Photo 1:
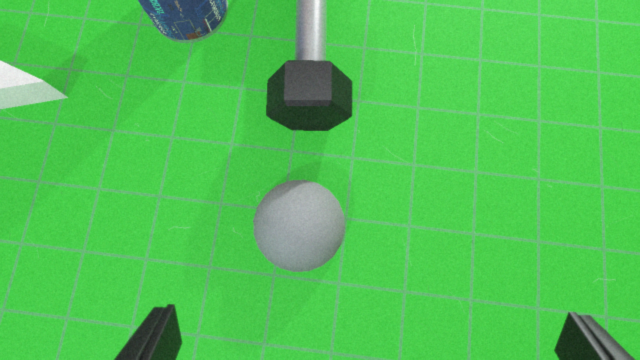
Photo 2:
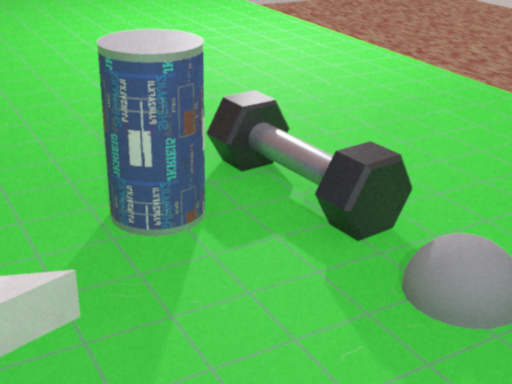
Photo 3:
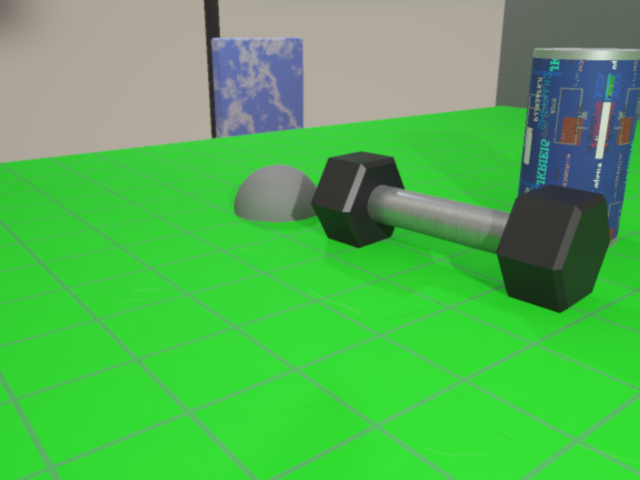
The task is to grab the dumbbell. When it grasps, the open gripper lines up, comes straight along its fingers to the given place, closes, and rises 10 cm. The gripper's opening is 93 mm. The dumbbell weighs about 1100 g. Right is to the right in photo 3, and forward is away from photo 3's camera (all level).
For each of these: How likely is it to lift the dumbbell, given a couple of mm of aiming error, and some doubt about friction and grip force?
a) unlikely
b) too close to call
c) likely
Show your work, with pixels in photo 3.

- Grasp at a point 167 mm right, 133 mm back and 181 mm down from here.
Open fingertips: (403, 242) and (494, 209)
Their height above the table: 25 mm
Way in: clear.
The fingers overlap it by 24 mm from their tips.
Width at the pads: 23 mm
Once gripped, the pads press on it head-on.
Weight: about 1100 g
Center of mass: (445, 219)
The pads can hold that.
Answer: c
